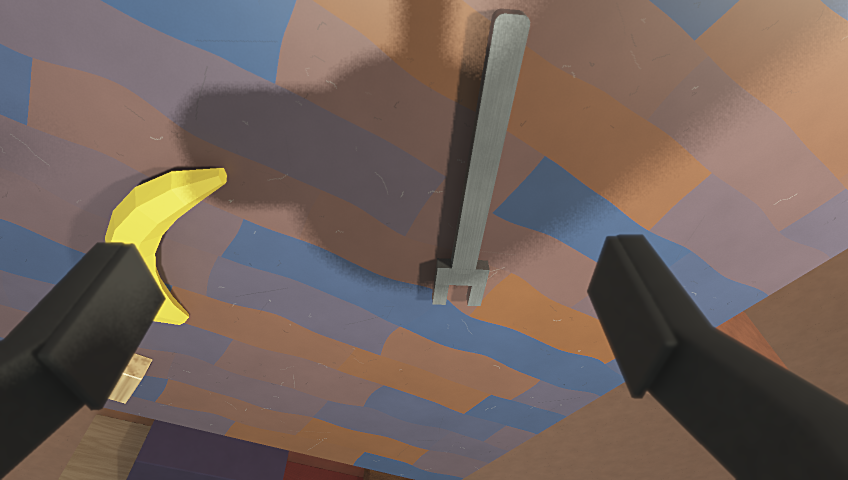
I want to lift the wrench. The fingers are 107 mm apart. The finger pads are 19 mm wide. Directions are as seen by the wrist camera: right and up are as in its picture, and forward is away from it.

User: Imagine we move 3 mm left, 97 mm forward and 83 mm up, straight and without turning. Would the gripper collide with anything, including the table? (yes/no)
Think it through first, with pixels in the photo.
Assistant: Path of the gripper's tip: [375, 267] to [392, 78]
Height above the table: 154 mm to 26 mm
Nothing is in the way.
Answer: no

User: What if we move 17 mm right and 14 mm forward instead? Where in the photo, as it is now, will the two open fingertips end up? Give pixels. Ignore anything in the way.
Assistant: [247, 267] and [637, 261]

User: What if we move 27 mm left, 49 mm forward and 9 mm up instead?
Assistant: [162, 236] and [465, 232]

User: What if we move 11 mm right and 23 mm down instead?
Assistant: [199, 368] and [642, 359]

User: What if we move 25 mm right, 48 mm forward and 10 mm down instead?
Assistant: [310, 288] and [611, 283]
